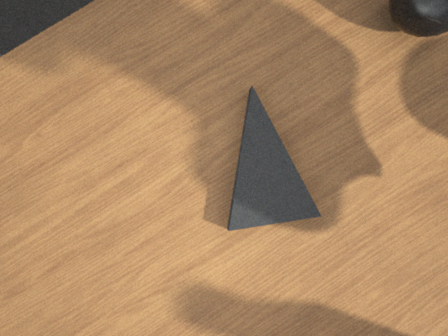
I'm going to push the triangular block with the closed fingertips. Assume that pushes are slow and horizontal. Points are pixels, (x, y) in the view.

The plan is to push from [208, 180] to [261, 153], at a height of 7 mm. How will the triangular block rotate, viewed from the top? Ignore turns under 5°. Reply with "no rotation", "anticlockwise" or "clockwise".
clockwise
